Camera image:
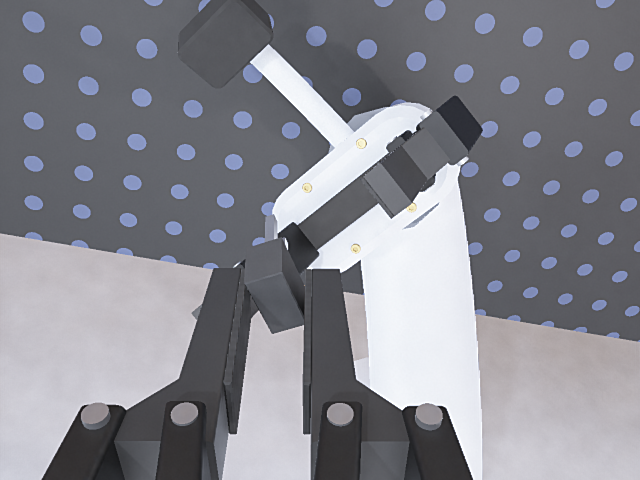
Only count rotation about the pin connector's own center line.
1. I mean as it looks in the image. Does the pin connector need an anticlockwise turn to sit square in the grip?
No
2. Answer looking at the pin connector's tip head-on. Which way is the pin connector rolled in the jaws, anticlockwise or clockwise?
Clockwise
